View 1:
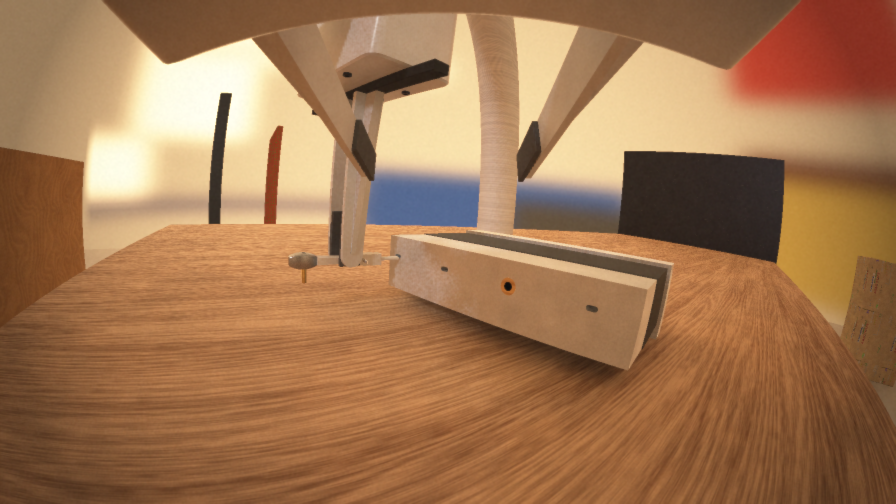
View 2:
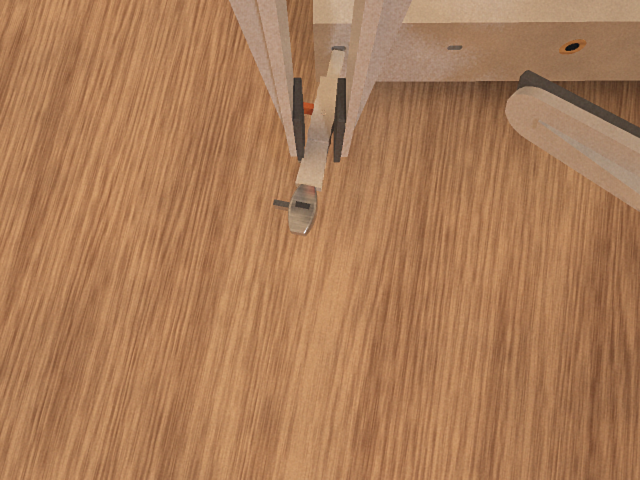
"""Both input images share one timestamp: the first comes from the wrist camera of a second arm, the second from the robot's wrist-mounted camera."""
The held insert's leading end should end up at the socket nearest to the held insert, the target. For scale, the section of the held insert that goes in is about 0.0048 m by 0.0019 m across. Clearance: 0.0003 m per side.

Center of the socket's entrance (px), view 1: [398, 256]
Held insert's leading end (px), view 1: [397, 257]
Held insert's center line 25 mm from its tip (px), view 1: [360, 259]
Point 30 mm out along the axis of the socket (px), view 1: [357, 259]
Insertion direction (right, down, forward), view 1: [0.69, -0.05, 0.72]
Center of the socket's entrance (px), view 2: [338, 48]
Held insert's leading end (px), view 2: [338, 52]
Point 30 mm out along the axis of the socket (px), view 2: [338, 125]
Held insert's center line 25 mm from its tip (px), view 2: [324, 114]
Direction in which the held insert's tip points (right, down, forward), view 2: [0.21, -0.97, 0.14]
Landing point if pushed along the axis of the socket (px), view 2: [338, 50]
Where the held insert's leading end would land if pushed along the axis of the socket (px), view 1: [398, 257]

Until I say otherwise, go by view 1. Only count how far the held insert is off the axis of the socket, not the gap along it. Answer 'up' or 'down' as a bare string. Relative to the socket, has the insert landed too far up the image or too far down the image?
down

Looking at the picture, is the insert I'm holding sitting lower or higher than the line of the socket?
lower

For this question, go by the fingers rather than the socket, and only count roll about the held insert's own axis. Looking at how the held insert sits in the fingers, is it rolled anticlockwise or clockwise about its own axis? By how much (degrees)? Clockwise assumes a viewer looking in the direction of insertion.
2 degrees anticlockwise

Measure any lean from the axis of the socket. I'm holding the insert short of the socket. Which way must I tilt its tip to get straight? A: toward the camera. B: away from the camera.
B

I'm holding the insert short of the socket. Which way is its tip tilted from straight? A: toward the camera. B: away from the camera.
A

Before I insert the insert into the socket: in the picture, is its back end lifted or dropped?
Lifted

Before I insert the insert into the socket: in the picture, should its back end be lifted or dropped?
Dropped

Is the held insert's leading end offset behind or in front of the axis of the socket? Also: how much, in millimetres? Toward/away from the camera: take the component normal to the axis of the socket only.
0 mm
